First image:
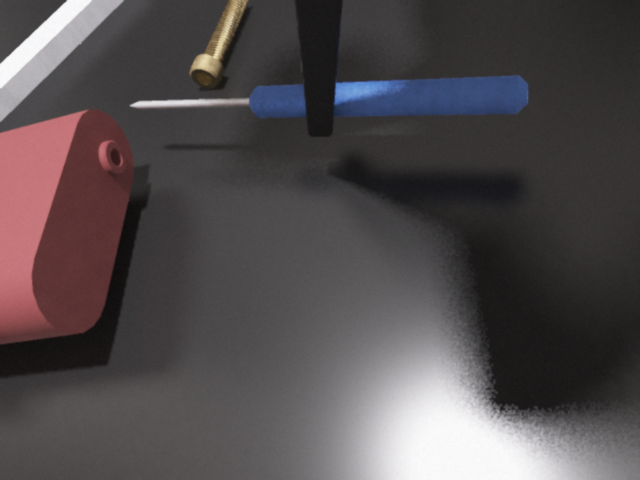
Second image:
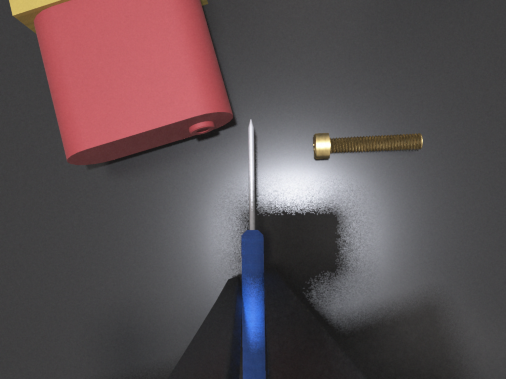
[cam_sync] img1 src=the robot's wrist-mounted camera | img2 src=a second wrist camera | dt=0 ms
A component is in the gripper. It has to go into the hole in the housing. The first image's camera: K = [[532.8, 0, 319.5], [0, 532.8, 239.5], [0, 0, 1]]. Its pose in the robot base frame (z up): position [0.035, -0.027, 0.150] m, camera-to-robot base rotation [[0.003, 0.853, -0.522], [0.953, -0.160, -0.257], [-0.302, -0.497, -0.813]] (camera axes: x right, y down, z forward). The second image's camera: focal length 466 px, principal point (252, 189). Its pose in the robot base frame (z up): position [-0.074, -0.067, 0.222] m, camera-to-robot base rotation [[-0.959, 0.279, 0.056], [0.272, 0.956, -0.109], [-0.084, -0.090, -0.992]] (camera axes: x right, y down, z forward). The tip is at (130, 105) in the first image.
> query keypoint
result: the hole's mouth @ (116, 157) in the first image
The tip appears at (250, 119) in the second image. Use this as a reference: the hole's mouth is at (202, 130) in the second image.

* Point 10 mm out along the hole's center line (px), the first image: (150, 149)
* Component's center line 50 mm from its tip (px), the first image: (298, 101)
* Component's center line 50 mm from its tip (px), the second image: (252, 267)
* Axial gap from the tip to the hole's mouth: 1.2 mm
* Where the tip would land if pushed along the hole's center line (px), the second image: (249, 115)
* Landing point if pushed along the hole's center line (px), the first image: (126, 106)

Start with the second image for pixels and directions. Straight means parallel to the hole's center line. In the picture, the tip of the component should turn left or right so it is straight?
left

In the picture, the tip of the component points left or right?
right

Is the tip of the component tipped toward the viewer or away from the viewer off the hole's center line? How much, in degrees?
Toward, 1.6 deg

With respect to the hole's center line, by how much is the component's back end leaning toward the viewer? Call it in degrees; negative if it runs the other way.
-1.6

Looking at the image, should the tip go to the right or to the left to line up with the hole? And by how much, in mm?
Left, 17.0 mm

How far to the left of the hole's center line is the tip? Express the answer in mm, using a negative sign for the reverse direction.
-17.0

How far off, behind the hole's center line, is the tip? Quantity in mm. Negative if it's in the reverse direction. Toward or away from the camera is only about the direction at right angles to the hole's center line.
-2.1

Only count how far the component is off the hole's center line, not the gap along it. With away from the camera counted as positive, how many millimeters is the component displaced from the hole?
-2.1 mm
